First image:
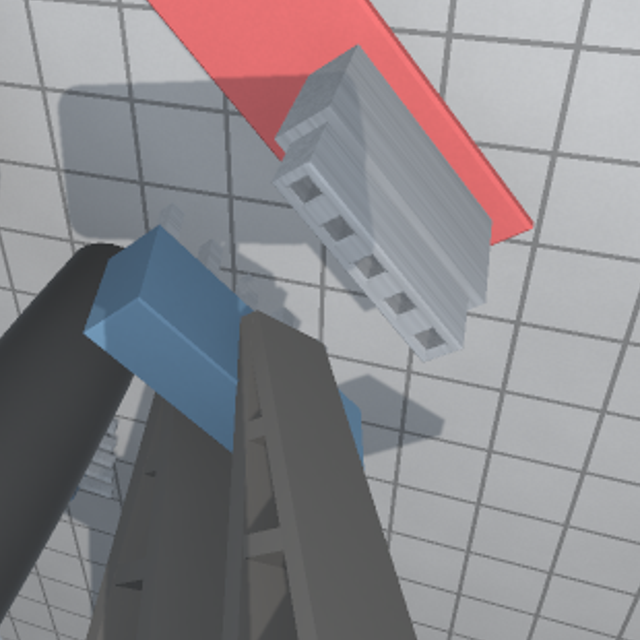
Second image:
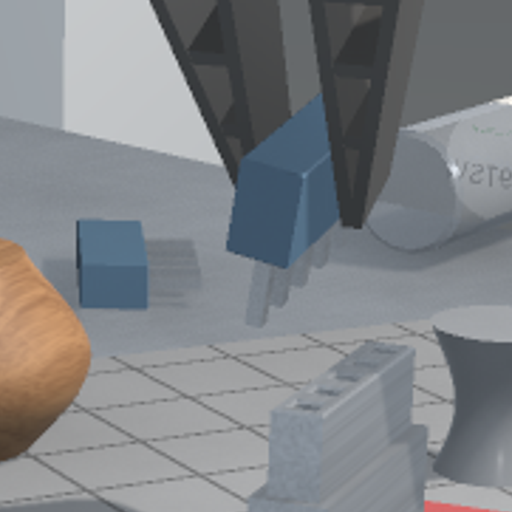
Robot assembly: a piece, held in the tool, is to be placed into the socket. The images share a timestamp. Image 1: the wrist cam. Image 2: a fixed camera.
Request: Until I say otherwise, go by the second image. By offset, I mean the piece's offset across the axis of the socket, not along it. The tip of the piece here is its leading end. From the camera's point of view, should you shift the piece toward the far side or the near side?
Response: The near side
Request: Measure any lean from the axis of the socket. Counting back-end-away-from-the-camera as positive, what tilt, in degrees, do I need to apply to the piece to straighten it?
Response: 11 degrees
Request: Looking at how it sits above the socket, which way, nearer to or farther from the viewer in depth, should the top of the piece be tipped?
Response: Away from the viewer
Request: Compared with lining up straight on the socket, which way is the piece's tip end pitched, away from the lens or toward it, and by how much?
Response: Away from the lens, 11°
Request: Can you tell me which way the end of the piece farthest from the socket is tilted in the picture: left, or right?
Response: Right
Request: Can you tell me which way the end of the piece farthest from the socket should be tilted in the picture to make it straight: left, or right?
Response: Left
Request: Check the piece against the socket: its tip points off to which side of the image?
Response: Left
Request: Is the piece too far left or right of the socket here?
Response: left
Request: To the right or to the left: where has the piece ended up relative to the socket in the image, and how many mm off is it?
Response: To the left, 7.4 mm
